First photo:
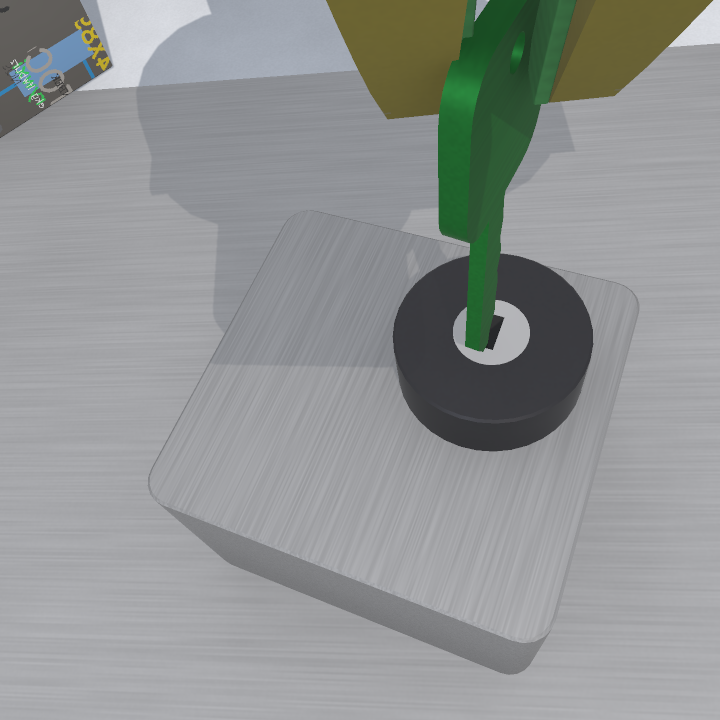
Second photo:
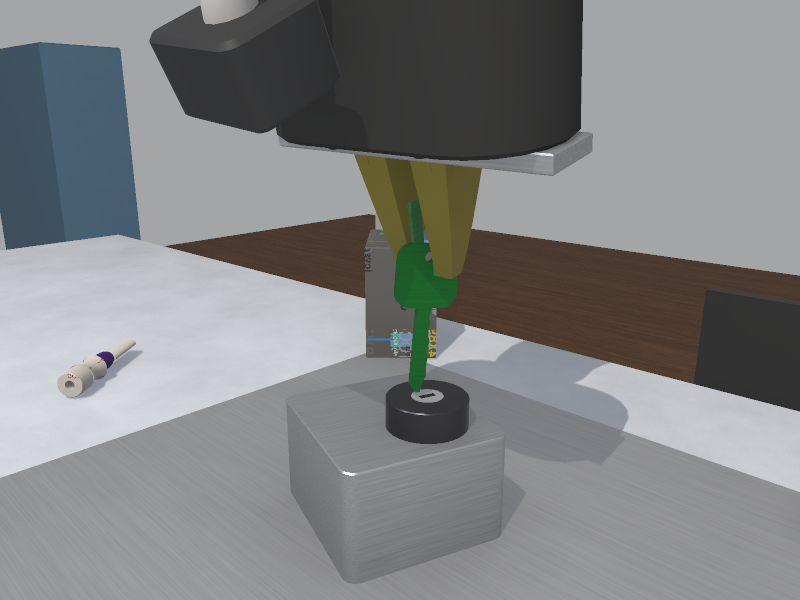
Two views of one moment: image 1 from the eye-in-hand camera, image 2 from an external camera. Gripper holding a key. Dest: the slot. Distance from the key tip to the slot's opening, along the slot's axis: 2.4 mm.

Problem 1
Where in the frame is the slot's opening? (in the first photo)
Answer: (491, 331)
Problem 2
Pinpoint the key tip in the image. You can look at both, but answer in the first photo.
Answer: (478, 345)
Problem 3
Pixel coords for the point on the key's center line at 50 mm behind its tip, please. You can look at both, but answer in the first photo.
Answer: (501, 54)
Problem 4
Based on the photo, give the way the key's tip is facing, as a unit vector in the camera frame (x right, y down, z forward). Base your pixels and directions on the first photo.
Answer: [0.09, 0.55, 0.83]
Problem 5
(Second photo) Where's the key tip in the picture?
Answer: (416, 391)
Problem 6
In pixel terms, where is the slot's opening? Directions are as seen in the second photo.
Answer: (427, 395)
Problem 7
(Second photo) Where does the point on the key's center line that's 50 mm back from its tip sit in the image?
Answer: (428, 257)
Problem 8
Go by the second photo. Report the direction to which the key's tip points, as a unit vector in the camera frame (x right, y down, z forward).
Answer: [-0.08, 0.97, 0.24]
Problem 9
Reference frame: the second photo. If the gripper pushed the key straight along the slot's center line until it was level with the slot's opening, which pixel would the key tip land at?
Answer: (416, 397)
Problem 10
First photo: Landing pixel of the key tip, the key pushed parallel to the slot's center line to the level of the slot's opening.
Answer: (478, 352)
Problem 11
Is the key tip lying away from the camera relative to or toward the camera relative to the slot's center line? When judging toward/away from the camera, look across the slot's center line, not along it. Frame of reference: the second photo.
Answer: Toward
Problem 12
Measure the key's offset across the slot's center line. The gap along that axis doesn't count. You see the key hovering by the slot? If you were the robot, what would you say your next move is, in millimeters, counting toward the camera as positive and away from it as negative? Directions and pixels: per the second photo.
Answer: -1 mm
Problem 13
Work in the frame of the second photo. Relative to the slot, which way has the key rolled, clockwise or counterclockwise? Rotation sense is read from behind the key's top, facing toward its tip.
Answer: Clockwise
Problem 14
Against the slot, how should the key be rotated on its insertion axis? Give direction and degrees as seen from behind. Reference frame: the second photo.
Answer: Anticlockwise 5°
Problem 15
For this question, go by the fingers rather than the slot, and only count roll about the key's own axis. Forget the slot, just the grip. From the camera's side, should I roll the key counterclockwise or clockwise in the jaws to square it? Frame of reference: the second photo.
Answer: counterclockwise
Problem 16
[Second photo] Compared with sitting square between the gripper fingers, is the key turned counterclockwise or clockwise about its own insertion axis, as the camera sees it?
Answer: Clockwise
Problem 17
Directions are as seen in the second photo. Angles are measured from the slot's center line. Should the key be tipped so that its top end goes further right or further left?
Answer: left
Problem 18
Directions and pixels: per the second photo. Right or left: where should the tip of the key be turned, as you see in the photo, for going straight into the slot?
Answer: right
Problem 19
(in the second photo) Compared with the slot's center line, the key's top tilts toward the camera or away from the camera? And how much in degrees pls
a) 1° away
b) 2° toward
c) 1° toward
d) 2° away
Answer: d
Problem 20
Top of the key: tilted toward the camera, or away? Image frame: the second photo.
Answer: Away
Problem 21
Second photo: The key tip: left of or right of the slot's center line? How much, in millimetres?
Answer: Left, 4 mm
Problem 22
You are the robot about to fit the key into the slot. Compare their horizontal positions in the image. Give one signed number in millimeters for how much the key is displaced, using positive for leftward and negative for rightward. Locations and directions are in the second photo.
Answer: +4 mm
